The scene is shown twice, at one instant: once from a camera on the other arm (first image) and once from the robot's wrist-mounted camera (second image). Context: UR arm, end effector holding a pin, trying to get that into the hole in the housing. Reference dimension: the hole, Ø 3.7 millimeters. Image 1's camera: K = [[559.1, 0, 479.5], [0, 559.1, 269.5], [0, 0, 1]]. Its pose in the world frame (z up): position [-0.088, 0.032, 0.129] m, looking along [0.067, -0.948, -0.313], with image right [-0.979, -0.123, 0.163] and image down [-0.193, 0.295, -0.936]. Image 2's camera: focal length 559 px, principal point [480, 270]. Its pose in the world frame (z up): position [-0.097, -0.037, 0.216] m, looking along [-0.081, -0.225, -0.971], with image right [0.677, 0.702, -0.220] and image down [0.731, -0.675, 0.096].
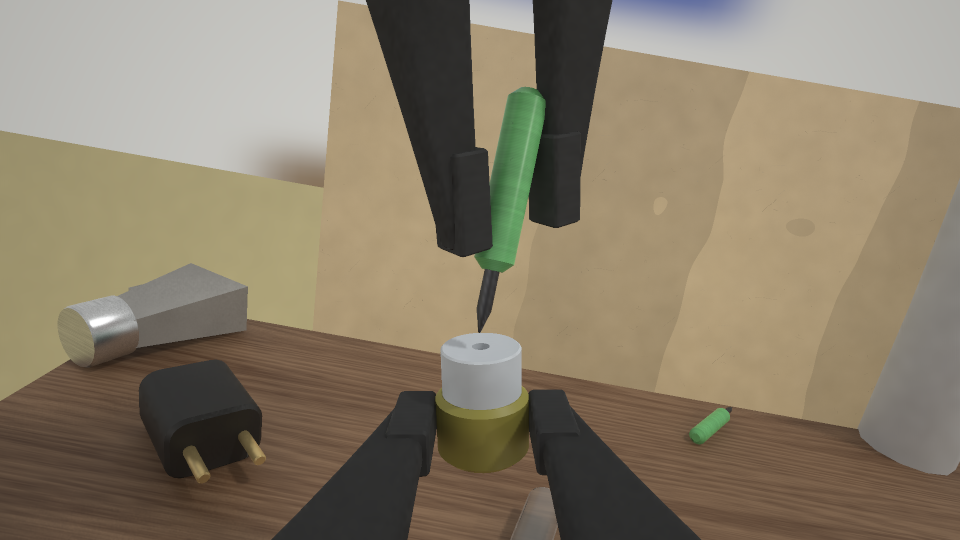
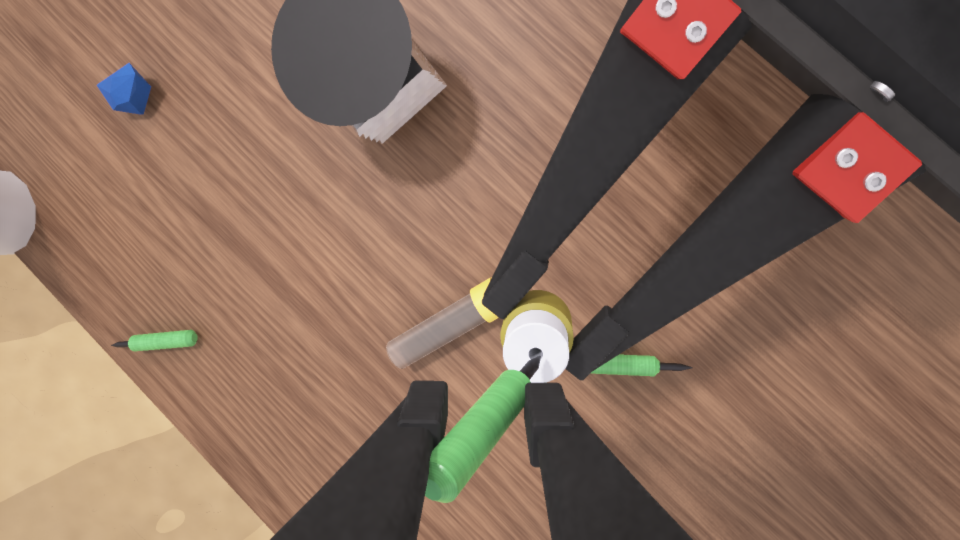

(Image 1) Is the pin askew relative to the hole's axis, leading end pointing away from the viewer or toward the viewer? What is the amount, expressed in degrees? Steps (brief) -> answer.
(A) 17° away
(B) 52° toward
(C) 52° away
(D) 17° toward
If it were straight, the pin would be seen about 69° from end-on
It's seen about 86° from end-on
Its back end leans 86 - 69 = 17° away from the viewer, so its leading end points toward the viewer
Final answer: D
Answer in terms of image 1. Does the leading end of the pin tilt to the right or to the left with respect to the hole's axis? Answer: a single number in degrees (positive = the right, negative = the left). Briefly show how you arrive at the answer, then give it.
Leading end at [479, 332]
50 mm back along its center line: [528, 94]
If it were straight, that would be at [472, 72]
The difference has a component of 59.0 px to the right
At about 5.17 px/mm, that's 59.0 / 5.17 = 11.4 mm
Its back end leans asin(11.4 / 50) = 13° that way, so its leading end points to the left
Final answer: -13
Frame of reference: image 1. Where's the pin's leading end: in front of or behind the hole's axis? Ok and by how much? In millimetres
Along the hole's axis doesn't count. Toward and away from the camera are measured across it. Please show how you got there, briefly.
Image 1: leading end at [479, 332], hole at [480, 346]
Image 2: leading end at [540, 356], hole at [535, 354]
Let g be the gap along the axis, d the offset away from image 1's camera, and s the offset to the right in image 1
s ≈ -0.3 mm
In image 1 it looks 2.8 mm out along the axis: 0.93 g + 0.38 d = 2.8
In image 2 it looks 1.1 mm across the axis (right is positive): -0.58 d - 0.81 s = 1.1
Solving: g = 3.6 mm, d = -1.5 mm
Final answer: 1.5 mm in front
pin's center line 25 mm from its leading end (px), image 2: [496, 410]
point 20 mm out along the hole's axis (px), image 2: [533, 392]
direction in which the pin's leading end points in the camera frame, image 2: [0.46, -0.32, 0.83]
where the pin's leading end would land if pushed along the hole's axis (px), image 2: [540, 350]
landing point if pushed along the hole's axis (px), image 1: [479, 349]
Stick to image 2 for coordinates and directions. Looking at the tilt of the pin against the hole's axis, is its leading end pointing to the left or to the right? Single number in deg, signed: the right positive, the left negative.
20
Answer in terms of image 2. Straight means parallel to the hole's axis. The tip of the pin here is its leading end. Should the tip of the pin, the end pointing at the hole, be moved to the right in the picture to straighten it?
No
